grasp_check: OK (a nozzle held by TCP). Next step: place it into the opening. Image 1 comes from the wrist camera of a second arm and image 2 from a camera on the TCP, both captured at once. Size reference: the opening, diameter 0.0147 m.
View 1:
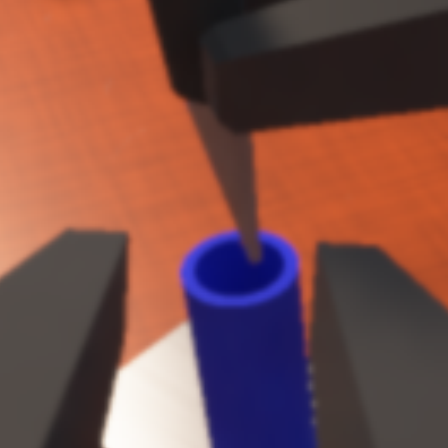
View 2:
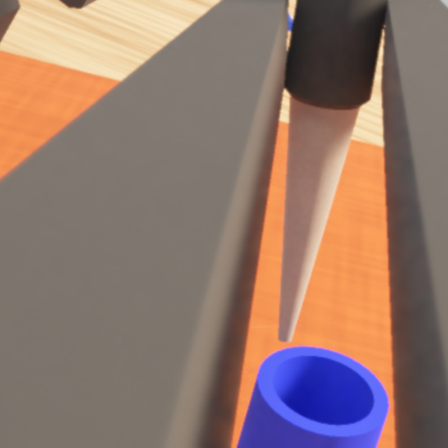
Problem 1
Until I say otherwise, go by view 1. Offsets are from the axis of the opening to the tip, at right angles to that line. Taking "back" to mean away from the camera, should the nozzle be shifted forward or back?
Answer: back

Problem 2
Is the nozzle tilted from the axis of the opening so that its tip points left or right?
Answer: right

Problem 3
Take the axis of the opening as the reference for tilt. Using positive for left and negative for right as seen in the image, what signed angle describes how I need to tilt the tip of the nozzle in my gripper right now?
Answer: 4°

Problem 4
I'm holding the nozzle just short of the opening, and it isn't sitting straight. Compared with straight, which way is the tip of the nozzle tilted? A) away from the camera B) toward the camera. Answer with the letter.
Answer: A

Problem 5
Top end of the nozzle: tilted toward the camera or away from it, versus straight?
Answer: Toward
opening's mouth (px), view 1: [239, 266]
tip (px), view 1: [255, 258]
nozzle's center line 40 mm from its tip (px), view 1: [206, 49]
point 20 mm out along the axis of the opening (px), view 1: [225, 164]
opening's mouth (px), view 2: [323, 389]
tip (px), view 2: [284, 339]
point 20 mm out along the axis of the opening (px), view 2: [361, 266]
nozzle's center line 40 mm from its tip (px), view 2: [332, 59]
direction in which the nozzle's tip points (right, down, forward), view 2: [-0.17, 0.97, 0.17]
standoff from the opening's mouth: 6.9 mm
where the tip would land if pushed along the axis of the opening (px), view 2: [272, 380]
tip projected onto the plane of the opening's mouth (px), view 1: [259, 292]
